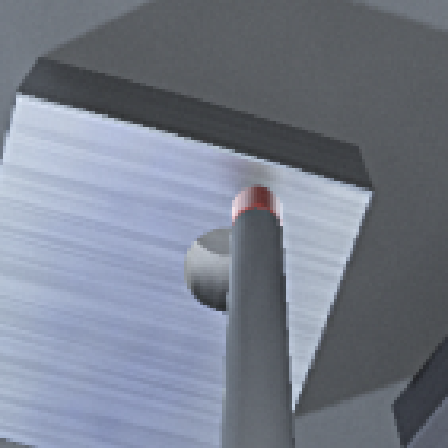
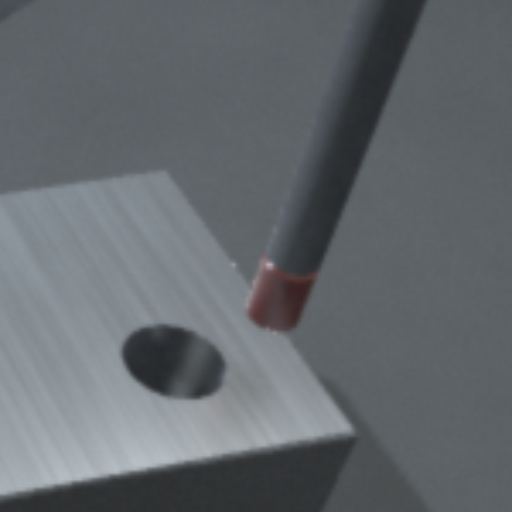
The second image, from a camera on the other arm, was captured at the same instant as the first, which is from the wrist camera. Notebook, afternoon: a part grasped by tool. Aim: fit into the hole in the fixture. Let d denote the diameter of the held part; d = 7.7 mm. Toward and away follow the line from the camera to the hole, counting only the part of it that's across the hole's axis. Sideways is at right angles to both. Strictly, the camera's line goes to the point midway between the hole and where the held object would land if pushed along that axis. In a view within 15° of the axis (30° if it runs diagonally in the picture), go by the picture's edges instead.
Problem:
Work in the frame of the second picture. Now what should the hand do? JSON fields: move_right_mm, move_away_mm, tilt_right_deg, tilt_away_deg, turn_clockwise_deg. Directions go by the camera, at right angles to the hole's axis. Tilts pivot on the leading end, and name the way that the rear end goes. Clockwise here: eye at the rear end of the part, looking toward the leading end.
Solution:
{"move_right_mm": -10.5, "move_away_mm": -8.9, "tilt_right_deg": 1, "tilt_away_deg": -1, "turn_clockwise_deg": 0}
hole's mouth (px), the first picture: [229, 270]
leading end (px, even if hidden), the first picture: [256, 207]
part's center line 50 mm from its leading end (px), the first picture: [257, 330]
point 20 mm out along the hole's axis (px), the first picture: [230, 316]
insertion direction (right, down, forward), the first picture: [-0.03, -0.51, 0.86]
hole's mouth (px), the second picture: [174, 361]
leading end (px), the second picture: [270, 318]
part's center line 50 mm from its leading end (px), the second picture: [378, 34]
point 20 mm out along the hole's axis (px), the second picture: [209, 263]
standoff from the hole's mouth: 6.3 mm
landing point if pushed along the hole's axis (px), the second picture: [258, 348]
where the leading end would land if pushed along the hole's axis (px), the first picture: [255, 195]
